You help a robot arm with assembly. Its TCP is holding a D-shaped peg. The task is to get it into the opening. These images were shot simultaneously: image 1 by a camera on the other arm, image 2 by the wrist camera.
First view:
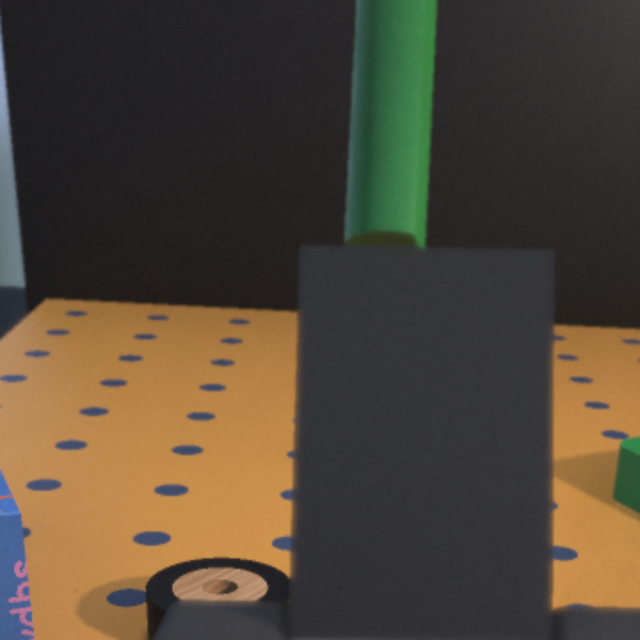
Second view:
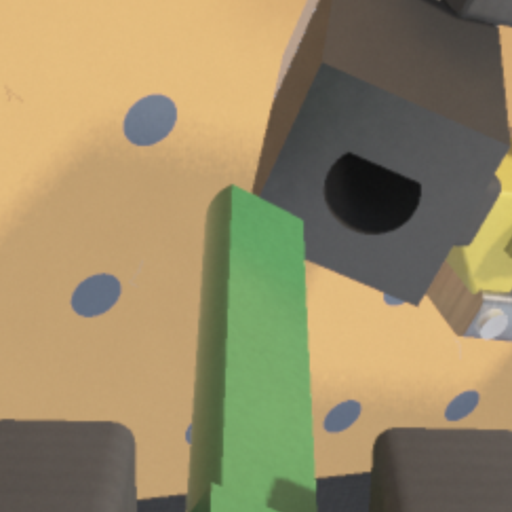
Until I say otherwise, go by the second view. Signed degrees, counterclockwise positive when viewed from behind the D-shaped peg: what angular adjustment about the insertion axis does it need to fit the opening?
+7.2

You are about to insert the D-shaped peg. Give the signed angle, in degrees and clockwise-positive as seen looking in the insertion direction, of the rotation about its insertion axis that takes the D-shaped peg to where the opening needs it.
-7.2°

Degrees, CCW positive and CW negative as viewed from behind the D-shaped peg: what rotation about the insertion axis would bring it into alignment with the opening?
7.2°

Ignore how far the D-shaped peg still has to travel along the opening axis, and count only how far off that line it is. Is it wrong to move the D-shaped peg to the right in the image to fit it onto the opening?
No

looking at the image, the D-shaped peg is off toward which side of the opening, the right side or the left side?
the left side

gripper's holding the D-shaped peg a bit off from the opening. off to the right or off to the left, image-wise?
to the left

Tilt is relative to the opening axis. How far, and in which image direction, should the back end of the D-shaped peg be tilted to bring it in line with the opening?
5.7° to the left

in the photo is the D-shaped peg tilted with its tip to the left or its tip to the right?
left
